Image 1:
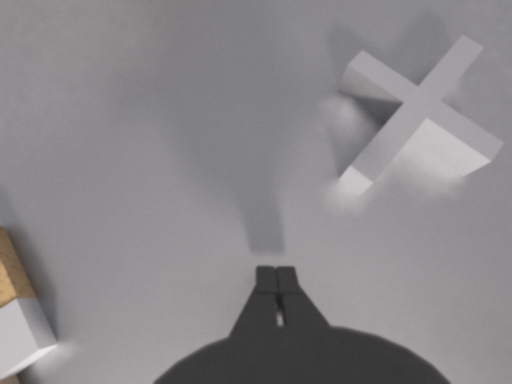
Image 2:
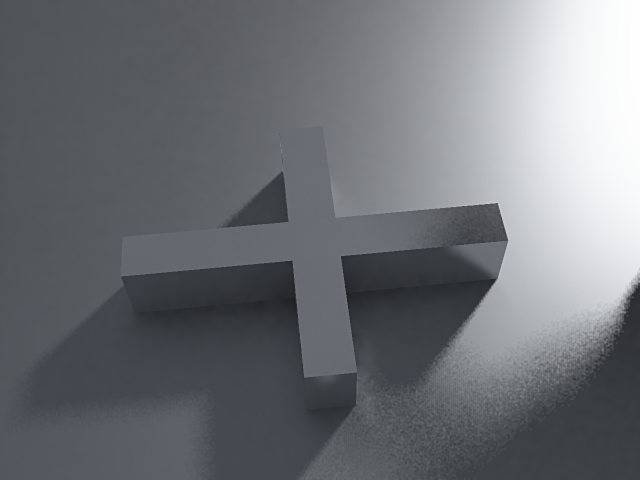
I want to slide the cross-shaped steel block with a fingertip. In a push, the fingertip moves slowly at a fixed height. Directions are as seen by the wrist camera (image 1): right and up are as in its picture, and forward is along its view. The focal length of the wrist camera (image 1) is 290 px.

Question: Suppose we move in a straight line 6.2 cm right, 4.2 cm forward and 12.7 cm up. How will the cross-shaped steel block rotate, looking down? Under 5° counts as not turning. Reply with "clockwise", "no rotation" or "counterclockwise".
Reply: clockwise

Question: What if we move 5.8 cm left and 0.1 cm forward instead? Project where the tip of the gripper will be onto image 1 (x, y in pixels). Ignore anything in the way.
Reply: (154, 276)

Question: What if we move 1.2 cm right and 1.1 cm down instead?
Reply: (299, 300)
